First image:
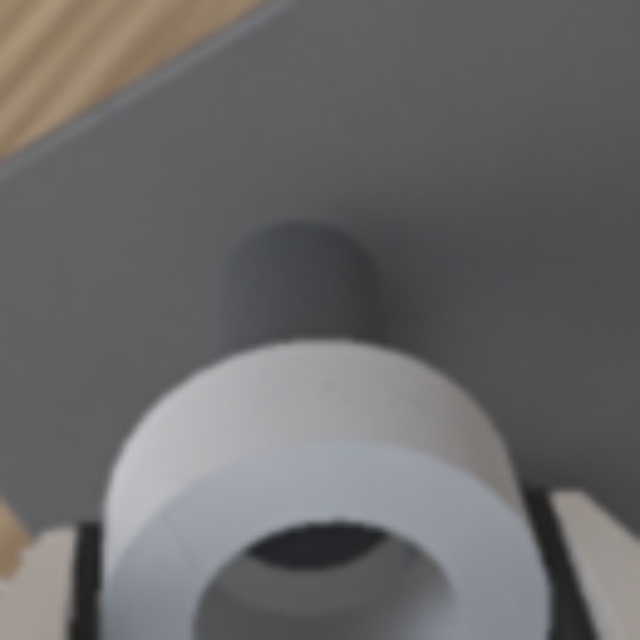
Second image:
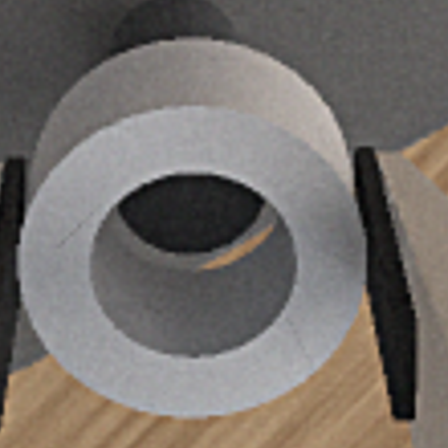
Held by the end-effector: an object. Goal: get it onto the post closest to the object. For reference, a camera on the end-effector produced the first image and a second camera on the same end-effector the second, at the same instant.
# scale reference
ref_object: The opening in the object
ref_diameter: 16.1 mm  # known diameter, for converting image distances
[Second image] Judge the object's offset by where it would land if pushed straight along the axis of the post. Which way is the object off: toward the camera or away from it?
Toward the camera, 1 mm.
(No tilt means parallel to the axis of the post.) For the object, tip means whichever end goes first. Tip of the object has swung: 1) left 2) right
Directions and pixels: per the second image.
2
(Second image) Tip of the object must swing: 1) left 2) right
1
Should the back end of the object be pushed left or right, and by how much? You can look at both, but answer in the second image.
Right, 2°
